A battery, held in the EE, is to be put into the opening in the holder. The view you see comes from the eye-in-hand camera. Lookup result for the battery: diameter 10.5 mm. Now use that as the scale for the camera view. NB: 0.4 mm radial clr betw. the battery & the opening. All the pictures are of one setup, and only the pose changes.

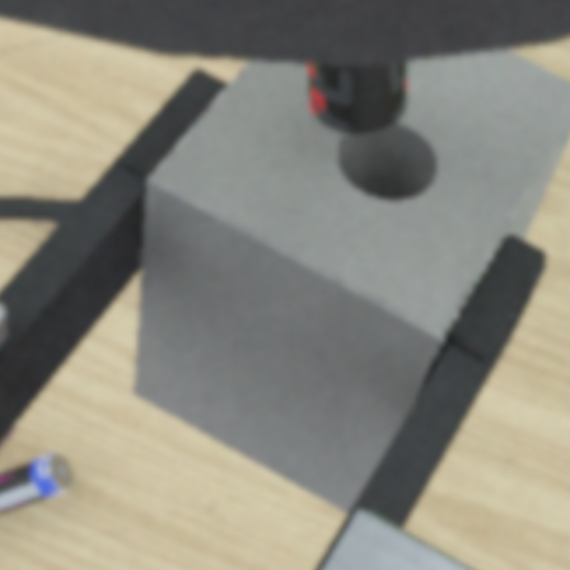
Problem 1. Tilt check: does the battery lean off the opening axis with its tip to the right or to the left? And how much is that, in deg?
right, 12°
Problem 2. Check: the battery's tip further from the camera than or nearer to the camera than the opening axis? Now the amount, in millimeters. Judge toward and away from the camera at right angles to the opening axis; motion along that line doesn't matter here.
further, 2.2 mm
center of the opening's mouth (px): x=387, y=159

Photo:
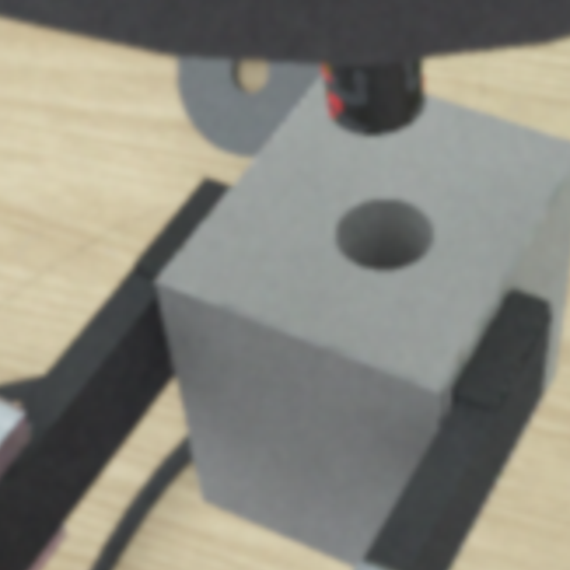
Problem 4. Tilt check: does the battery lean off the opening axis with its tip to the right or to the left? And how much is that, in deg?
right, 4°
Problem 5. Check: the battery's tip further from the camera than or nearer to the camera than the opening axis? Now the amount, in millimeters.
further, 4.2 mm
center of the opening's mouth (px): x=384, y=233

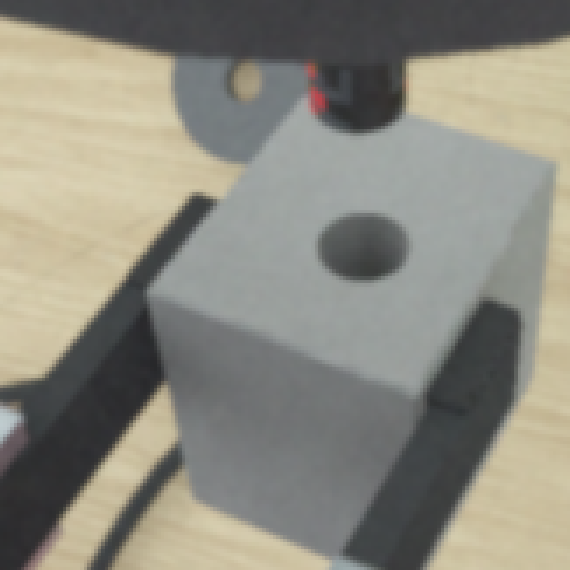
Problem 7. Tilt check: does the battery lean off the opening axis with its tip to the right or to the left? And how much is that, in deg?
0°
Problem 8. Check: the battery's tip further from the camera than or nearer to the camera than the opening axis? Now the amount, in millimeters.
0.0 mm
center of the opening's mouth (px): x=363, y=246

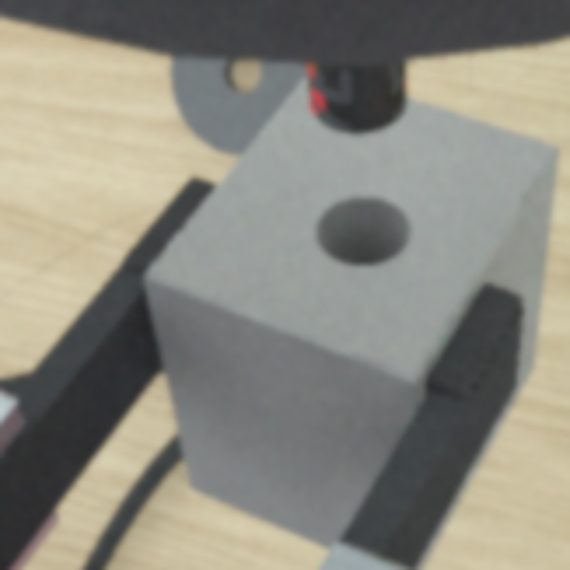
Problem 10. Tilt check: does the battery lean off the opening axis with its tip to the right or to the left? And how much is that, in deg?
0°
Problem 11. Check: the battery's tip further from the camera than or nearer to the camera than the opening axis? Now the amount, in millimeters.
0.0 mm
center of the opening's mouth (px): x=363, y=230

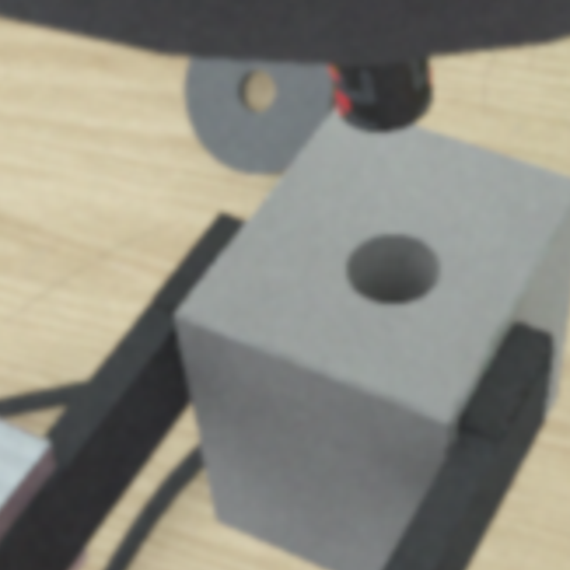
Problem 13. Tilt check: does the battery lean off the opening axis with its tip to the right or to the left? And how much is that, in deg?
right, 6°
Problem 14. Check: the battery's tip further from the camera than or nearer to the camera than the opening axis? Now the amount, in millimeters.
further, 3.6 mm
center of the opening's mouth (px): x=393, y=268

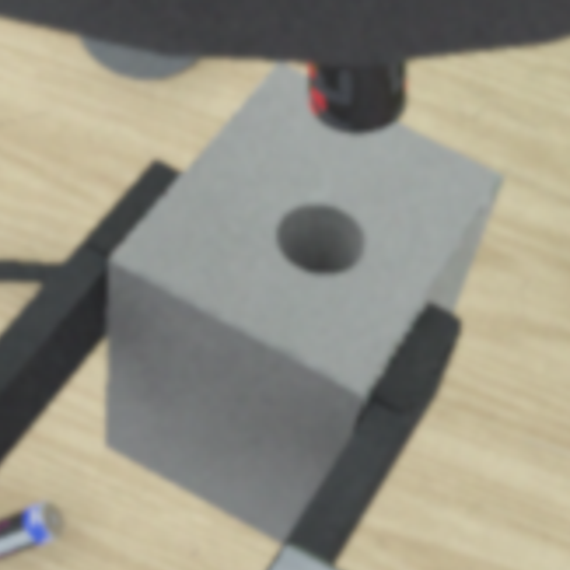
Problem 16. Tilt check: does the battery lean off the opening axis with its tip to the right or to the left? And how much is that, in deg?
right, 11°
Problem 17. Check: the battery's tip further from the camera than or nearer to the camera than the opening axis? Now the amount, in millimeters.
nearer, 3.3 mm
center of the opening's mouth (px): x=321, y=238

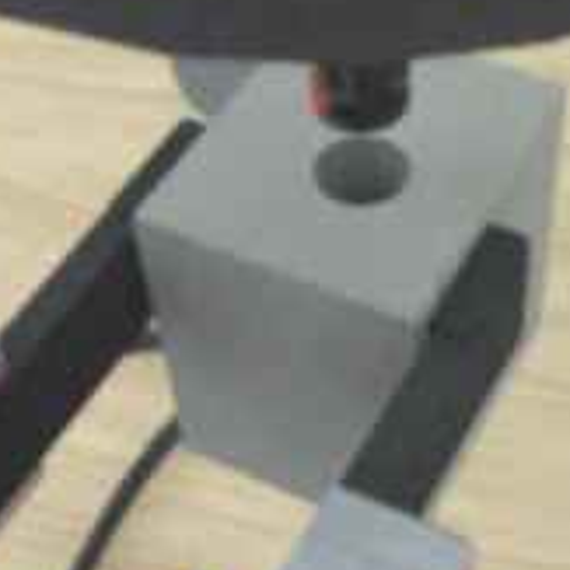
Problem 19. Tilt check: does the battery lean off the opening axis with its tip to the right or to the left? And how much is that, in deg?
0°
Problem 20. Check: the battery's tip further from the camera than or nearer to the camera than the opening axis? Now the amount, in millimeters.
nearer, 0.3 mm
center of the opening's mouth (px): x=362, y=170
